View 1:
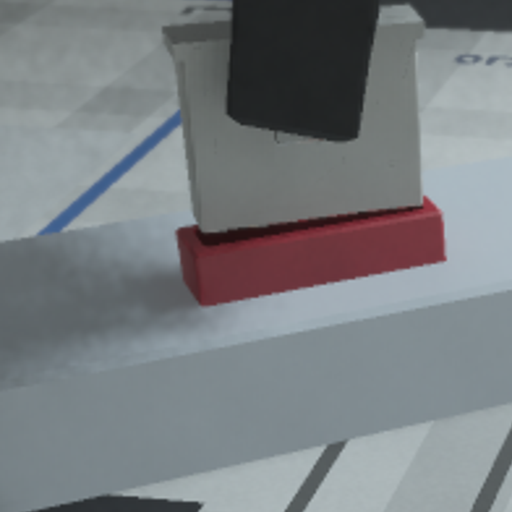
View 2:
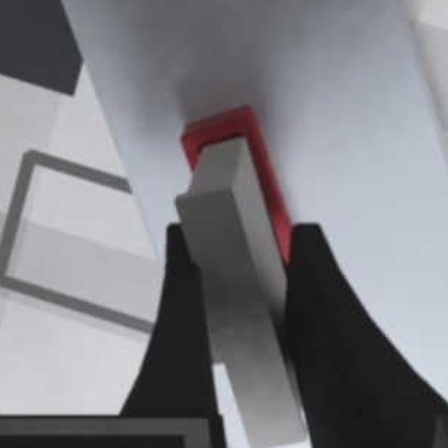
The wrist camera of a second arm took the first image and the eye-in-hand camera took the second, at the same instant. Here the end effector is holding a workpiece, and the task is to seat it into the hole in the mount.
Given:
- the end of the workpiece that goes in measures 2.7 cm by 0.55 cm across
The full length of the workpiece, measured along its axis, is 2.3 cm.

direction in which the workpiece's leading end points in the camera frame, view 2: [0.17, -0.25, 0.95]
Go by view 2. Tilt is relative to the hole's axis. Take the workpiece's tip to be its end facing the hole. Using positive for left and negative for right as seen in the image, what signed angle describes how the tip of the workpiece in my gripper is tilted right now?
-2°
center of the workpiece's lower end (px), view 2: (253, 243)
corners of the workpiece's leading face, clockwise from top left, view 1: (192, 215), (411, 188), (424, 205), (202, 234)
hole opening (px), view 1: (310, 219)
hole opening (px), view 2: (253, 239)
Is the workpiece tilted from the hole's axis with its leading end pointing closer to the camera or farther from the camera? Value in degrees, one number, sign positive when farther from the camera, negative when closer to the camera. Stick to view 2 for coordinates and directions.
-2
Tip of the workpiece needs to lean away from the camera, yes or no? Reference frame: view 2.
Yes
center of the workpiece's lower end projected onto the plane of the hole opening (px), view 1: (311, 219)
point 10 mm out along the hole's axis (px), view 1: (301, 139)
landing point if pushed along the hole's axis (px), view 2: (253, 240)
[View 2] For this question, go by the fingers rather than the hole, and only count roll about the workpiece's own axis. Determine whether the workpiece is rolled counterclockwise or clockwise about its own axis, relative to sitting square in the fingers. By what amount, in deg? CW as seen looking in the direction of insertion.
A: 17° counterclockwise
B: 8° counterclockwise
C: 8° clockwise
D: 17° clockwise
A
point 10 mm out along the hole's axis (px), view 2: (253, 267)
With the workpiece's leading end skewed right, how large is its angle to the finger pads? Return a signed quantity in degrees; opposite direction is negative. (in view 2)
10
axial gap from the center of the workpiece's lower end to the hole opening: 1.1 mm
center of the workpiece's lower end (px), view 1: (310, 210)
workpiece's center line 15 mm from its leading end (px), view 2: (246, 292)
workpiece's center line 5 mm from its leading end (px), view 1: (307, 171)
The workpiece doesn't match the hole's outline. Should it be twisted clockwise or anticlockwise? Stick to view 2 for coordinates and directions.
anticlockwise
